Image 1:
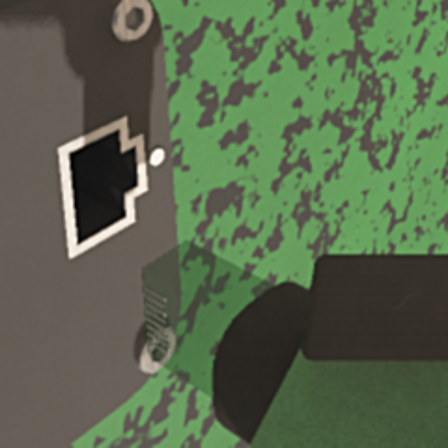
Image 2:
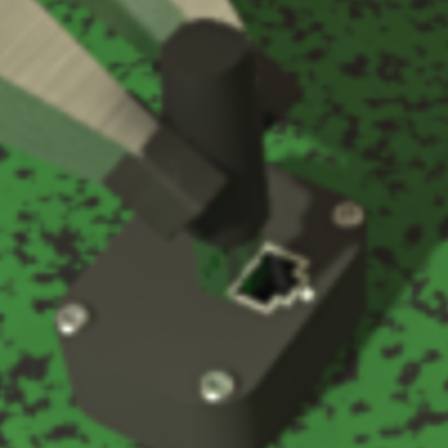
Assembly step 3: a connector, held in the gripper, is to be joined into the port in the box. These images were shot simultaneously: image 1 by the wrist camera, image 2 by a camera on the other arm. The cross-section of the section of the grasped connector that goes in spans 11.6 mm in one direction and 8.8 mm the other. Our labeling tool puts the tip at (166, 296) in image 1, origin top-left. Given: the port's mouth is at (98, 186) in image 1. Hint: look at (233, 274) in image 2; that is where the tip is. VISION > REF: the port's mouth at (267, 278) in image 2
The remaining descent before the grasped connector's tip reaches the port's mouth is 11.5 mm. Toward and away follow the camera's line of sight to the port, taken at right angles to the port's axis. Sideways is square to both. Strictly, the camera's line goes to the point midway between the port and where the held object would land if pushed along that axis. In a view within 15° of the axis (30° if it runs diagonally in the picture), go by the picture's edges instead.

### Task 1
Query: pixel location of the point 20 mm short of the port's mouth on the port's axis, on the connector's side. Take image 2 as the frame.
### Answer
(261, 205)
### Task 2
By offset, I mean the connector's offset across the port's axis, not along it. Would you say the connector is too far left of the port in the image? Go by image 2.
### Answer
Yes
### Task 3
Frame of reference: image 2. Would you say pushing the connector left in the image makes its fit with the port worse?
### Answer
Yes
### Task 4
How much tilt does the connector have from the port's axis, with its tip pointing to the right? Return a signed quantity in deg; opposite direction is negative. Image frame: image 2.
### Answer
+0.4
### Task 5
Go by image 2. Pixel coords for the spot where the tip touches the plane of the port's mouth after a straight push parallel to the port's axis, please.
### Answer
(237, 315)
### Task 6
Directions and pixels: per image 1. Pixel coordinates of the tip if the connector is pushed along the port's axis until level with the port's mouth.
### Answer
(104, 261)
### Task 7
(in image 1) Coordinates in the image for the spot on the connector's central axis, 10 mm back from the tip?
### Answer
(226, 331)
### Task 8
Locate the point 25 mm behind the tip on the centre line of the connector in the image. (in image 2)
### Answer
(221, 177)
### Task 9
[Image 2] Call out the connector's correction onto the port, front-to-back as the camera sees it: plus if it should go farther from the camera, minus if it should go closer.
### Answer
+8.3 mm
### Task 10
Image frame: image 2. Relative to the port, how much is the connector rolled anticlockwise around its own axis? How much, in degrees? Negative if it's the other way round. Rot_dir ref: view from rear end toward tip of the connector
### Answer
0.0
